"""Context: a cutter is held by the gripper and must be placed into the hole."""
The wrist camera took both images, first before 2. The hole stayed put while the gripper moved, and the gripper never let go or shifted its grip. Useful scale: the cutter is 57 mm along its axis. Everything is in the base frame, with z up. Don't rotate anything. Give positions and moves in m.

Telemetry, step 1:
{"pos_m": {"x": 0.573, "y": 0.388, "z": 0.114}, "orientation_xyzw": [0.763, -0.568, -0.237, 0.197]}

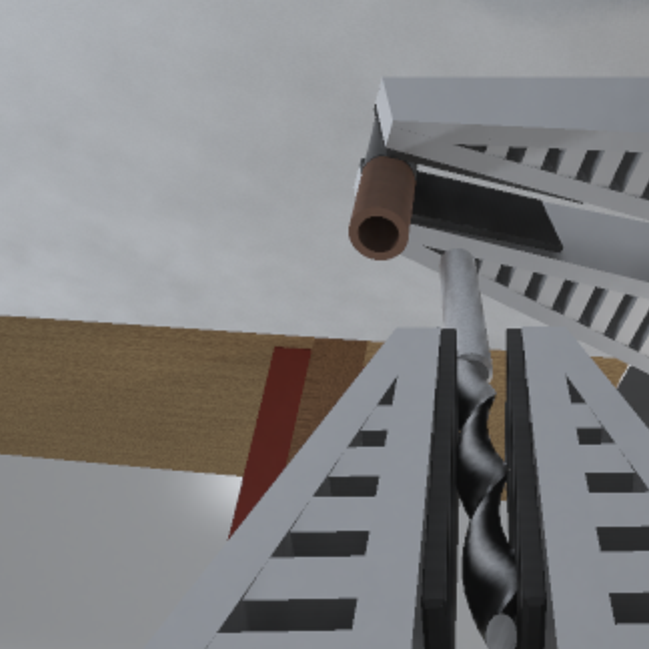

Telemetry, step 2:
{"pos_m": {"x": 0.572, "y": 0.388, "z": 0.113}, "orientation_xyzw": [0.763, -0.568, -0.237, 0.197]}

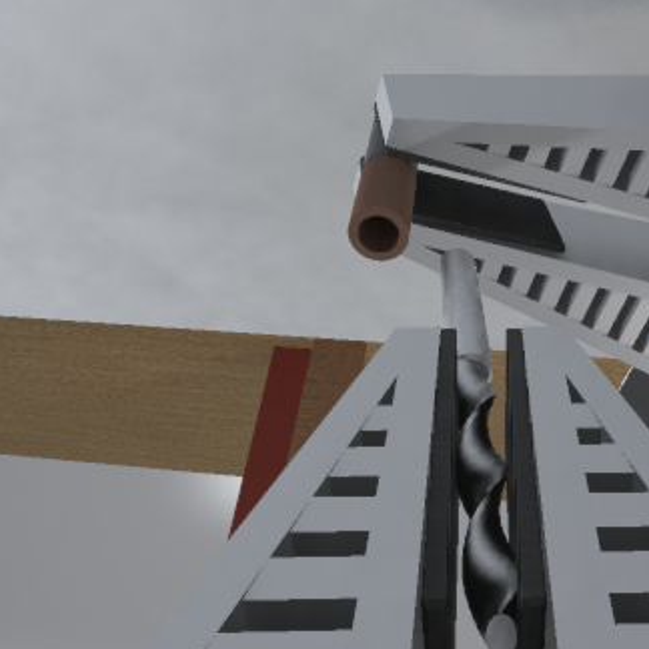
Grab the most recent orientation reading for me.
[0.763, -0.568, -0.237, 0.197]
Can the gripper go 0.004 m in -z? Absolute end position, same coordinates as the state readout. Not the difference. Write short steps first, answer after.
Now at {"x": 0.572, "y": 0.388, "z": 0.113}
Move by {"x": 0.000, "y": 0.000, "z": -0.004}
x: 0.572 + 0.000 = 0.572
y: 0.388 + 0.000 = 0.388
z: 0.113 - 0.004 = 0.109
Answer: {"x": 0.572, "y": 0.388, "z": 0.109}
